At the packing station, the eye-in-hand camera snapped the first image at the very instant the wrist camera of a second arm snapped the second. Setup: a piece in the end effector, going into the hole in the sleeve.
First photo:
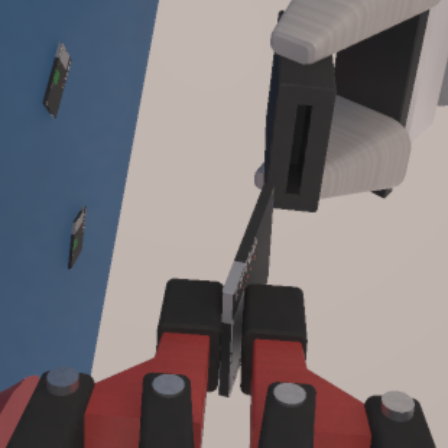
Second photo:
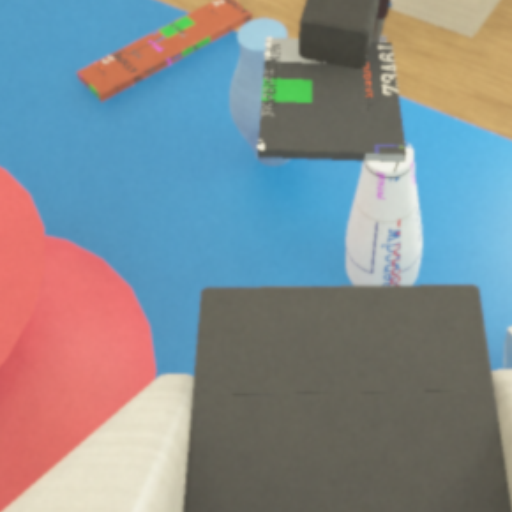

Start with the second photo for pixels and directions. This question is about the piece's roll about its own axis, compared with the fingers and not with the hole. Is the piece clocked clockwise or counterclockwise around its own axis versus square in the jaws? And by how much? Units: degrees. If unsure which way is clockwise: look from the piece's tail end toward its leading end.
0 degrees
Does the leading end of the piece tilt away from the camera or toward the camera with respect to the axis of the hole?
toward
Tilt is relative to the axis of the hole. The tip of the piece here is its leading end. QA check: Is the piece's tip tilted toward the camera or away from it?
The tip is tilted 12° toward the camera.
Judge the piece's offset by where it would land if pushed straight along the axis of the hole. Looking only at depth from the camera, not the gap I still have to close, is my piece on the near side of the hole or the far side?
It's on the far side.
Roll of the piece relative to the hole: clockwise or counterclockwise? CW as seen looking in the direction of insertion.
counterclockwise
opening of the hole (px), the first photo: (298, 151)
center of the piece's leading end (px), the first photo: (266, 231)
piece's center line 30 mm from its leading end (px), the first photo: (228, 338)
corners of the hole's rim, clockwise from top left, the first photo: (297, 104), (312, 106), (299, 195), (285, 193)
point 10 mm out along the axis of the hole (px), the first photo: (299, 176)
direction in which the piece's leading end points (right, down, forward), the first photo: [0.28, -0.41, 0.87]
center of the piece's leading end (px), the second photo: (332, 156)
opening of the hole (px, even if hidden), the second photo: (339, 307)
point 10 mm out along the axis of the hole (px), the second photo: (337, 241)
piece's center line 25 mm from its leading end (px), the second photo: (329, 65)
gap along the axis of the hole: 29.7 mm
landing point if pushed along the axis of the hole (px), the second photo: (337, 328)
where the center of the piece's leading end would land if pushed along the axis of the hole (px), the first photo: (268, 148)
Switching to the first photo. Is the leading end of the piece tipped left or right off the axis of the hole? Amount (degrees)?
right, 12 degrees
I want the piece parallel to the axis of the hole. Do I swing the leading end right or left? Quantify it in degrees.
left, 12 degrees
